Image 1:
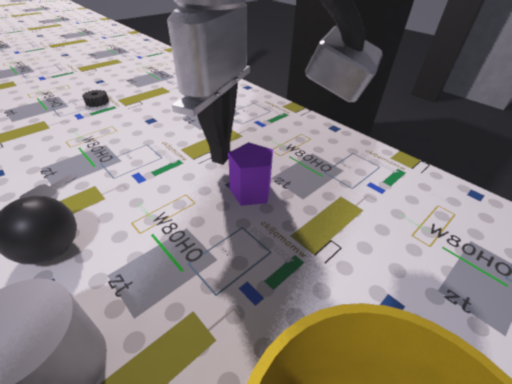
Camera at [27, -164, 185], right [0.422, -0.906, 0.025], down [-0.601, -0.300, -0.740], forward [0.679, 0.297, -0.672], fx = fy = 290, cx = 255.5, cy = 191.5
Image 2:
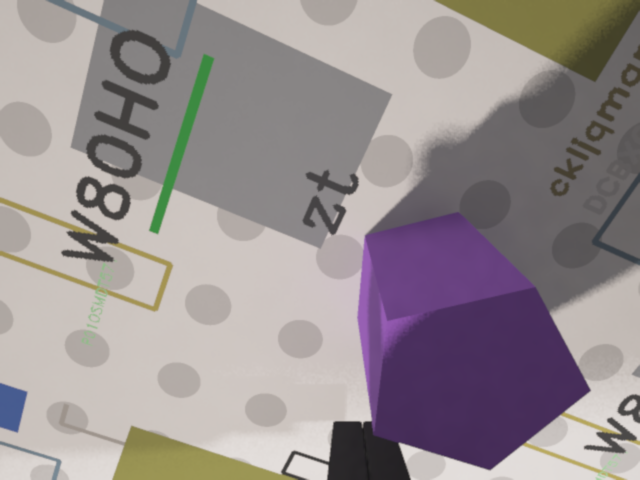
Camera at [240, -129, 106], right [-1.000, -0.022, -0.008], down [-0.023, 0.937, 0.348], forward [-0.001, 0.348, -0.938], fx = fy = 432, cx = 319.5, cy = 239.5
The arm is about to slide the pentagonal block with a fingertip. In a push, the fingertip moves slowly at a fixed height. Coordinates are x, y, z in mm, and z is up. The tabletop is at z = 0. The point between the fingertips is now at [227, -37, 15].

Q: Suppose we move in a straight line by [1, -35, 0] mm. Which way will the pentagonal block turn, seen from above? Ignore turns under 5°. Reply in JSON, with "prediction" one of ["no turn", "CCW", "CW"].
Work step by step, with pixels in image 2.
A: The push goes from [361, 440] to [367, 327].
In image 2, it goes mostly up.
The center of mass is at [443, 322]. Projected to the push's height, it's at [436, 308].
The push's line passes left of the center of mass.
Pushing up, left of the center of mass, turns it clockwise.
Answer: {"prediction": "CW"}

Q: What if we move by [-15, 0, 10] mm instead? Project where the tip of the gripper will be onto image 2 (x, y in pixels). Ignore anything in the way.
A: [423, 474]

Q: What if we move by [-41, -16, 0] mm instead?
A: [526, 394]
